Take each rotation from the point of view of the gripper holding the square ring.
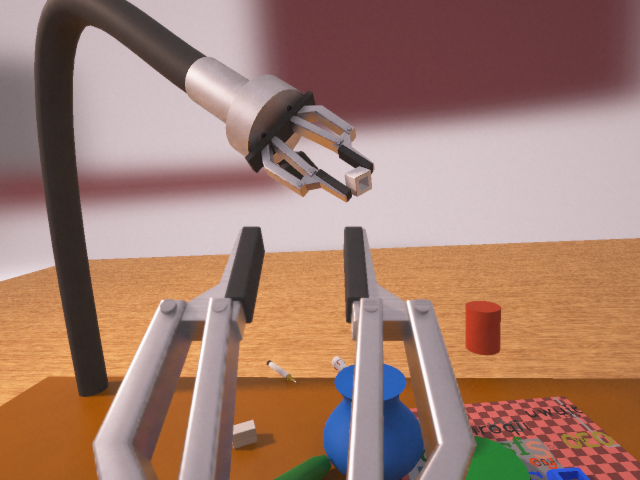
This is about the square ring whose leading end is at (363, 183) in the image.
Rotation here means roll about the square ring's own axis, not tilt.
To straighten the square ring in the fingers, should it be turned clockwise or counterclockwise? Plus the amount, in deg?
24.0° clockwise

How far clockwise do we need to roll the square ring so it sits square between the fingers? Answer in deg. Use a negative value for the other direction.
24.0
